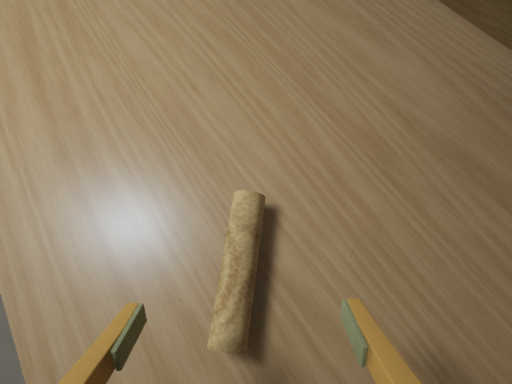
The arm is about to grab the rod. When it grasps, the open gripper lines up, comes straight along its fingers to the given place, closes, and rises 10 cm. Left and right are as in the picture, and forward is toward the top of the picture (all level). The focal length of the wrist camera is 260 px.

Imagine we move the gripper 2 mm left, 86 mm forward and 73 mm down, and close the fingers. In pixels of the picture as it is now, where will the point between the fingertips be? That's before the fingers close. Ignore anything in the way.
[247, 199]

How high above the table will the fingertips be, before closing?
17 mm

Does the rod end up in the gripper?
Yes.

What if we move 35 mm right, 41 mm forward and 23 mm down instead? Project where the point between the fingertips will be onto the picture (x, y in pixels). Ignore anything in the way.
[299, 238]

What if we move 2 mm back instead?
[242, 314]
